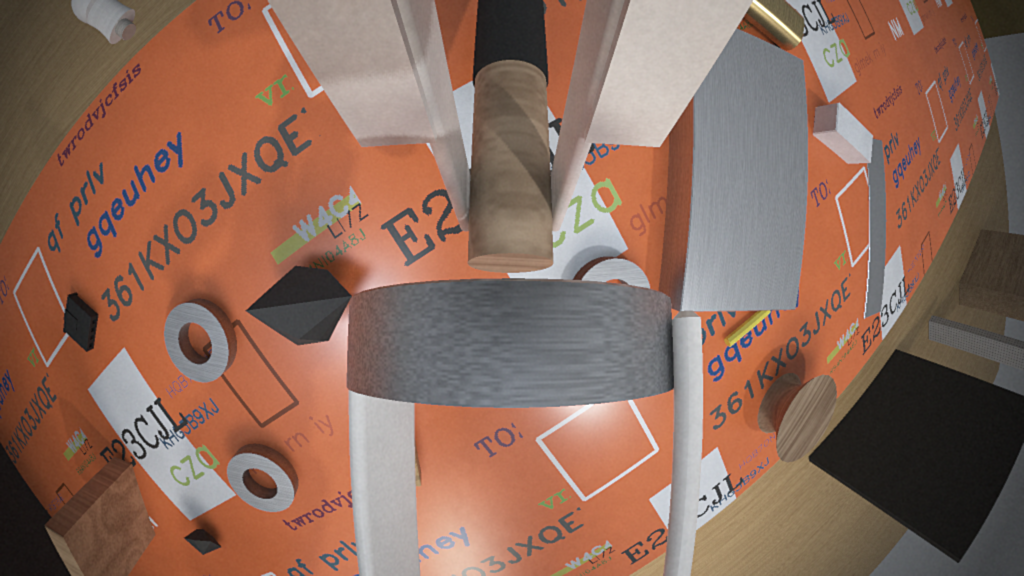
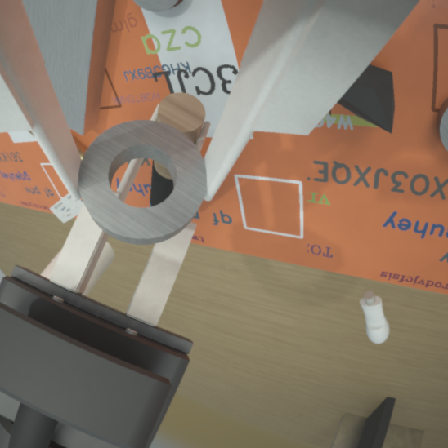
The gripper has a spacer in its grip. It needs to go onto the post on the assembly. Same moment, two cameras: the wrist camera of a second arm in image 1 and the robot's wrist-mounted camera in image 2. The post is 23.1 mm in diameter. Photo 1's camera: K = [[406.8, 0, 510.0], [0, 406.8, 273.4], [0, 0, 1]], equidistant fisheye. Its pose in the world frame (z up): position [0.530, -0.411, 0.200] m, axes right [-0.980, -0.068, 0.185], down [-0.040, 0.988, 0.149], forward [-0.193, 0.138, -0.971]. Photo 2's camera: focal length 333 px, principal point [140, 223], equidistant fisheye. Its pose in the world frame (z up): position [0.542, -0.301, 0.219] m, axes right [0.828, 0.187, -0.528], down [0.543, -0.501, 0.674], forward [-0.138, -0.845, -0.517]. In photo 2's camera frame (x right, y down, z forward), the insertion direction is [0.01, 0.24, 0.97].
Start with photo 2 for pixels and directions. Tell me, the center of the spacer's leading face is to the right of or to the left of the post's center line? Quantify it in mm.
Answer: Left, 12.1 mm
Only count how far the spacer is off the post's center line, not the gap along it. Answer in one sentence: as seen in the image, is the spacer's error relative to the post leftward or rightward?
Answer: Its error is leftward.
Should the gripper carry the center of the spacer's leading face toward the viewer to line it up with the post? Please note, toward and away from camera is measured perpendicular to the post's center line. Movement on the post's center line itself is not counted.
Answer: No
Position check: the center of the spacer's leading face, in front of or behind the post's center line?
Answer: In front
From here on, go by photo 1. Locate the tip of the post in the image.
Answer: [510, 264]
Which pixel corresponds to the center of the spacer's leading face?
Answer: [510, 308]
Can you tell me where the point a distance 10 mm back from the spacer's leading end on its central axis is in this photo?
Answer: [510, 378]
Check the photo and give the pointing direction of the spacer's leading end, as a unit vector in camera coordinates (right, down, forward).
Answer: [0.00, -0.98, 0.20]
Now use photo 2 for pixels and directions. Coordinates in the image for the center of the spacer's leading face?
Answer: [142, 186]
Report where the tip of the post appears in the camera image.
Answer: [181, 111]
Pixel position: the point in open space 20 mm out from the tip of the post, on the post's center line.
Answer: [186, 86]
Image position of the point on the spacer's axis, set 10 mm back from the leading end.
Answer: [142, 176]
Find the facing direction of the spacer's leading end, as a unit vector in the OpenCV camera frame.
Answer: [0.01, 0.24, 0.97]
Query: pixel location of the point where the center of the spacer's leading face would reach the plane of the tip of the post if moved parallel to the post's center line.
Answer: [142, 200]
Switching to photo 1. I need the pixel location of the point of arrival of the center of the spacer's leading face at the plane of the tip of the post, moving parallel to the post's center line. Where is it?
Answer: [510, 190]
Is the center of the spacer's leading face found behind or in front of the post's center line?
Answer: In front
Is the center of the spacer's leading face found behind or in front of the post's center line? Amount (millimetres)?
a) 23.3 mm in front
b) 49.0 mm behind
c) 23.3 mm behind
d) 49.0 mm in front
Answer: d
